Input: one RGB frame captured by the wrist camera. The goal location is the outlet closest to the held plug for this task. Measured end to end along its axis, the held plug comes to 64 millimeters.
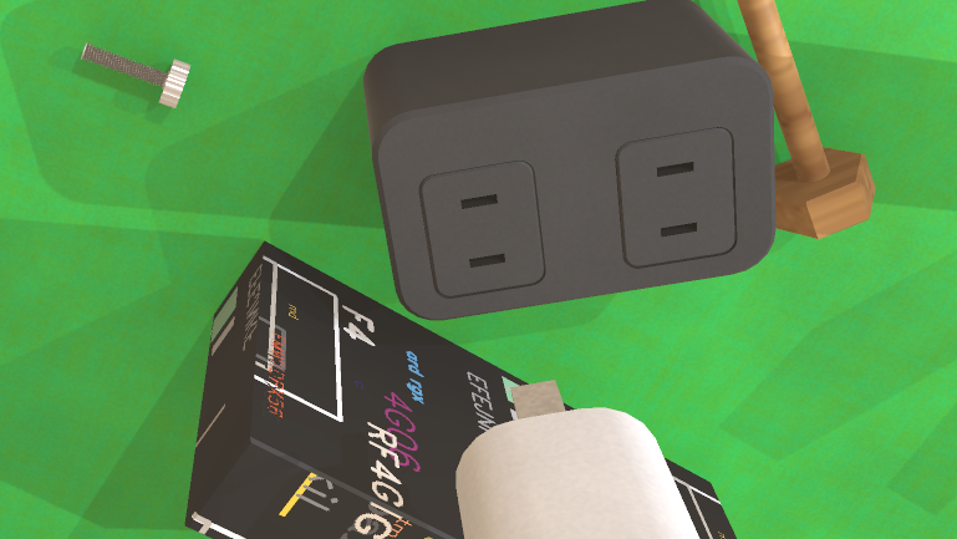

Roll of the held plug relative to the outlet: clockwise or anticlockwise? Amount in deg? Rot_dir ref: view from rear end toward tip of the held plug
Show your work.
Across its tip, its midline runs from (516, 427) to (560, 420)
Matched to the outlet, that would run from (516, 427) to (561, 420)
So it's rolled about 1° anticlockwise
=> 1 degree anticlockwise
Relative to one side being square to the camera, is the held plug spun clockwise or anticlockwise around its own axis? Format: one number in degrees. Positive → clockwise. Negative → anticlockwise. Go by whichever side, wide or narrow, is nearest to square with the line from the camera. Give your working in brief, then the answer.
Across its tip, its midline runs from (516, 427) to (560, 420)
Square to the camera, that would run from (517, 429) to (560, 418)
So it's rolled about 6° clockwise
=> +6
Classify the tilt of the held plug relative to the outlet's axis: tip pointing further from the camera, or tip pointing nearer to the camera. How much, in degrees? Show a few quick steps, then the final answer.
Tip at (538, 424)
20 mm back along its center line: (565, 515)
If it were straight, that would be at (566, 520)
The difference has a component of 5.4 px nearer to the camera
At about 6.13 px/mm, that's 5.4 / 6.13 = 0.9 mm
Its rear end leans asin(0.9 / 20) = 3° that way, so its tip points further from the camera
=> 3 degrees further
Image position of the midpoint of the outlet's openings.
(483, 231)
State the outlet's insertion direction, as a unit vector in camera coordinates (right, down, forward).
[-0.01, -0.42, 0.91]
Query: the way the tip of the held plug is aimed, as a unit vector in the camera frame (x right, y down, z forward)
[0.00, -0.38, 0.92]
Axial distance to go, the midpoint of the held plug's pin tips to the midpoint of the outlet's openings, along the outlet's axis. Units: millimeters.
59.1 mm
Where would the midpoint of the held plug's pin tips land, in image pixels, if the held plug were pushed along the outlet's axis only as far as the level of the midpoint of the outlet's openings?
(483, 231)
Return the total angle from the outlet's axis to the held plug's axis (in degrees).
3
